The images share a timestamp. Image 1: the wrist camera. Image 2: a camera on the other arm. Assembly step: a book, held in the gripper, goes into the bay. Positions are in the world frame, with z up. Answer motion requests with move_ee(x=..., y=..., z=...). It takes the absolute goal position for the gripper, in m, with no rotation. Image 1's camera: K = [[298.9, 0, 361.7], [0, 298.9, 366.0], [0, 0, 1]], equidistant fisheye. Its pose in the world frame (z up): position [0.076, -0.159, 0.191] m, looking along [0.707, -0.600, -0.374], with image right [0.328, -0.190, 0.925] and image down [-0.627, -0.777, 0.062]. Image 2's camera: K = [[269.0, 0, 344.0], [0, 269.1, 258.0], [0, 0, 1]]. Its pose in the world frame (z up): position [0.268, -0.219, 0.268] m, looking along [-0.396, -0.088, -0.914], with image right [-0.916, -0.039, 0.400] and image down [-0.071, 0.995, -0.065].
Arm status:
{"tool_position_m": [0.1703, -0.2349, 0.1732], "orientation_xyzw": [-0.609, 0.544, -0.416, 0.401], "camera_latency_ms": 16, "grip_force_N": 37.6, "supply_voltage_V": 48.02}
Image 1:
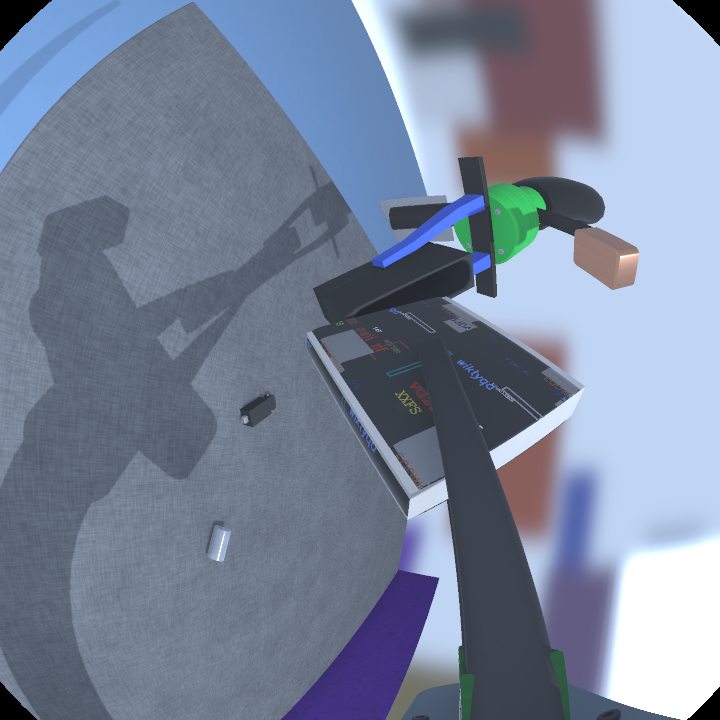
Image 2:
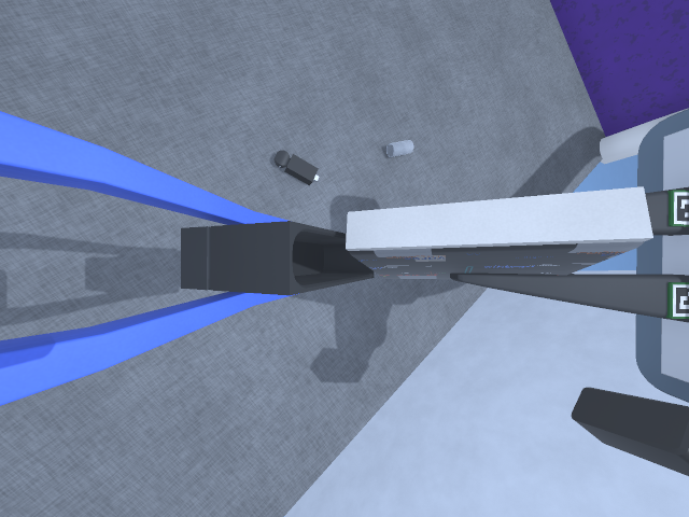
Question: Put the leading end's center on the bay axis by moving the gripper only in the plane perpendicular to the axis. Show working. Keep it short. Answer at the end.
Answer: Now at [0.1703, -0.2349, 0.1732]
Move by [0.0191, 0.0051, 0.0179]
x: 0.1703 + 0.0191 = 0.1894
y: -0.2349 + 0.0051 = -0.2298
z: 0.1732 + 0.0179 = 0.1911
=> move_ee(x=0.1894, y=-0.2298, z=0.1911)
